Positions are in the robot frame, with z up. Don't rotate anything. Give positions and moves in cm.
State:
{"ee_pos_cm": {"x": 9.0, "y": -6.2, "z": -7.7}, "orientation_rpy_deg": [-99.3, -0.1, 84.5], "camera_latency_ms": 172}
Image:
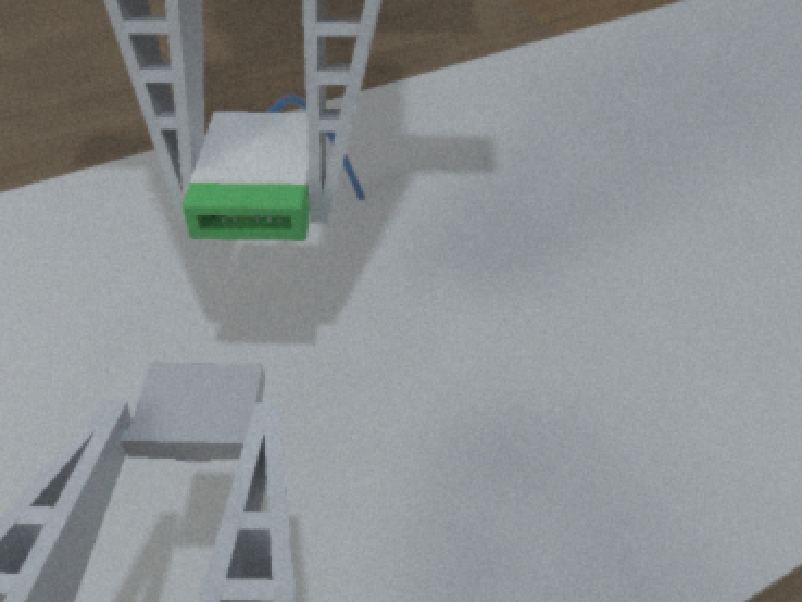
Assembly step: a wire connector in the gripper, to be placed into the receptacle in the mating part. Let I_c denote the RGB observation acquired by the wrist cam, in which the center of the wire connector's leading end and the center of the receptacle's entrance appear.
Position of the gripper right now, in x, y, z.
{"x": 9.0, "y": -6.2, "z": -7.7}
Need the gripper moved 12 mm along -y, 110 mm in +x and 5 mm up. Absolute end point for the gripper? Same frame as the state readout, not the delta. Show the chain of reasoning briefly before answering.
Now at {"x": 9.0, "y": -6.2, "z": -7.7}
Move by {"x": 11.0, "y": -1.2, "z": 0.5}
x: 9.0 + 11.0 = 20.0
y: -6.2 - 1.2 = -7.4
z: -7.7 + 0.5 = -7.2
=> {"x": 20.0, "y": -7.4, "z": -7.2}
